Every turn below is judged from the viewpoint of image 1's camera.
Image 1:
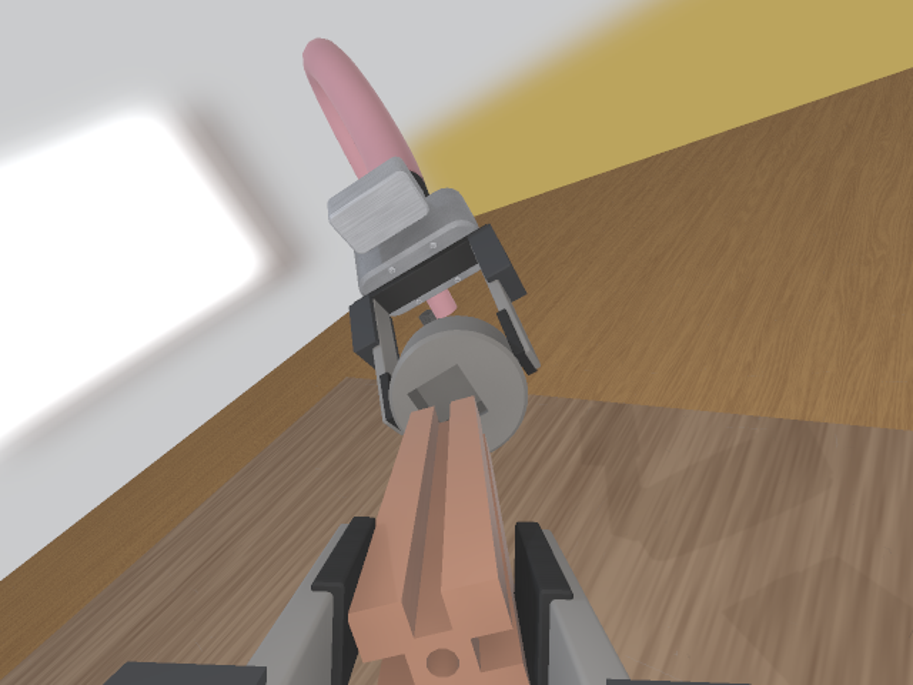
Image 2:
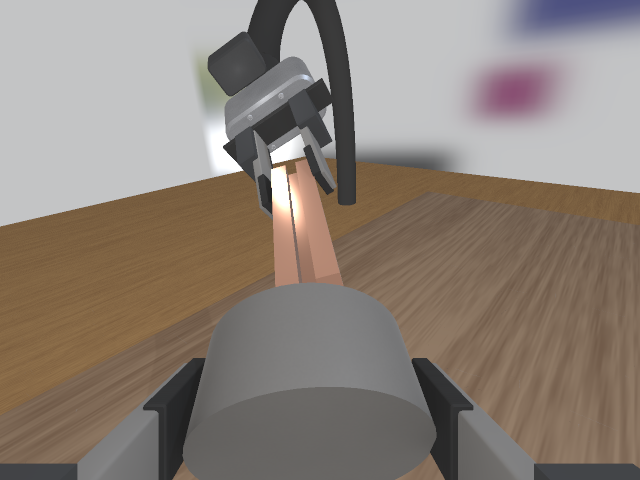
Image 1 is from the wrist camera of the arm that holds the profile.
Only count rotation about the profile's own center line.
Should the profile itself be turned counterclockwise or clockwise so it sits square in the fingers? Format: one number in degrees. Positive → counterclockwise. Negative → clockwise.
-17

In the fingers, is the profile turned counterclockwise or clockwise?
Counterclockwise

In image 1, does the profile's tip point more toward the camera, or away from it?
Away
